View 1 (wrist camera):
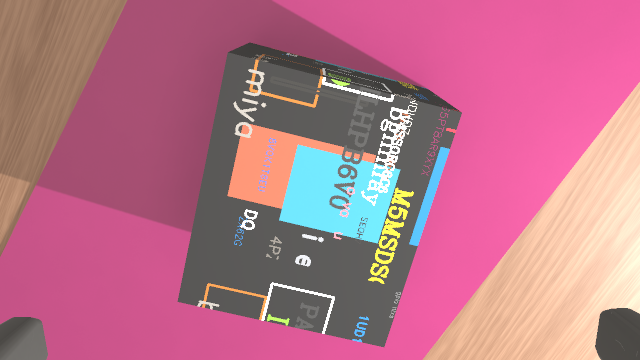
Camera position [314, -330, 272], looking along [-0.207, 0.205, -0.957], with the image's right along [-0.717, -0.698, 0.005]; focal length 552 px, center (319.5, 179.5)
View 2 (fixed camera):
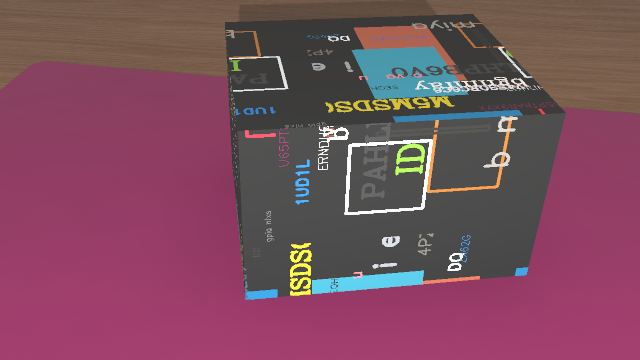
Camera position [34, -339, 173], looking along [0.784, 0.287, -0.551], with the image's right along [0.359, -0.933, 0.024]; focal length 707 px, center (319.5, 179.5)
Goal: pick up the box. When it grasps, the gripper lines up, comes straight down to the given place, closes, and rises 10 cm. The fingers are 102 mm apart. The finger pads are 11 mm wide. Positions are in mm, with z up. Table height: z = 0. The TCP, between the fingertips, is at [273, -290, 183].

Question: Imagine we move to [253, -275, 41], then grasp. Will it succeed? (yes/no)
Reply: no

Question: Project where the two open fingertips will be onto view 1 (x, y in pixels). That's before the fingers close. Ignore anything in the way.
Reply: [214, 206] and [444, 203]

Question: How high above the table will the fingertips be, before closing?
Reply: 41 mm

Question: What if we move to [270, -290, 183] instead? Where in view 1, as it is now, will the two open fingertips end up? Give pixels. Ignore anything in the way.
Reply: [62, 351] and [610, 343]

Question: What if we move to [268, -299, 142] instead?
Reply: [161, 236] and [560, 230]

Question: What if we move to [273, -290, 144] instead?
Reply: [120, 251] and [523, 246]

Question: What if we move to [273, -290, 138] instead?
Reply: [126, 240] and [513, 235]
